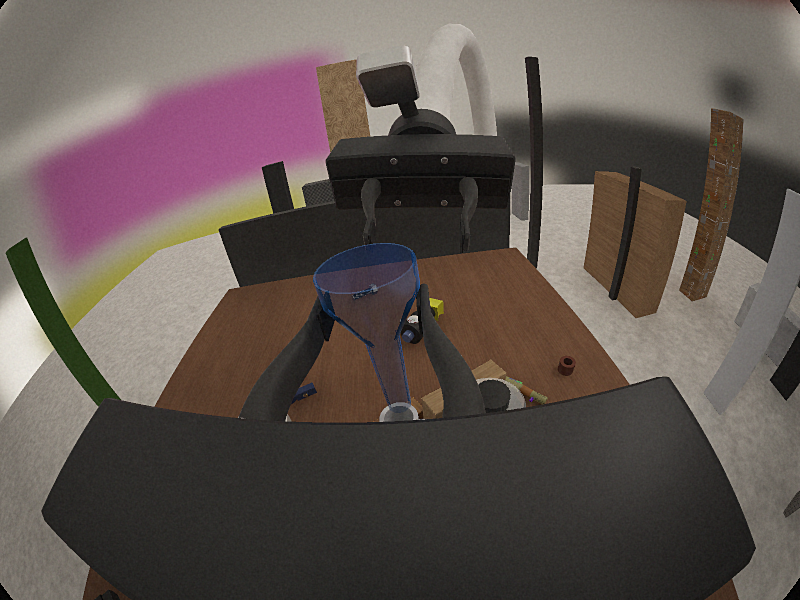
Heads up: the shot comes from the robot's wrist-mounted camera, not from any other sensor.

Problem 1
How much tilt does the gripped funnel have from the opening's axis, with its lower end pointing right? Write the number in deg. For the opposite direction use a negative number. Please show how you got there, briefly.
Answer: Lower end at [399, 403]
50 mm back along its center line: [378, 325]
If it were straight, that would be at [384, 324]
The difference has a component of 5.3 px left
At about 2.6 px/mm, that's 5.3 / 2.6 = 2.0 mm
Its upper end leans asin(2.0 / 50) = 2° that way, so its lower end points right
So: 2
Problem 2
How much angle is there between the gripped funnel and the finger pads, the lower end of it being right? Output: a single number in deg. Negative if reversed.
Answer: 2
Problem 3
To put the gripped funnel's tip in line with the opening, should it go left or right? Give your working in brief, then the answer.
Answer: Lower end at [399, 403], opening at [398, 417]
Gap along the axis ≈ 11.0 mm
Pushed straight in, it lands at [402, 416]
Its miss has a component of 3.8 px right
Scale that way ≈ 1.94 px/mm
Offset = 3.8 / 1.94 = 2.0 mm
So: left
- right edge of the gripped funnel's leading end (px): [411, 401]
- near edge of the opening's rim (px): [401, 429]
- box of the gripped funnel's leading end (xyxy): [388, 394, 411, 413]
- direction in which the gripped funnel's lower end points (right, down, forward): [0.16, 0.83, 0.53]
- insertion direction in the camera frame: [0.12, 0.84, 0.53]
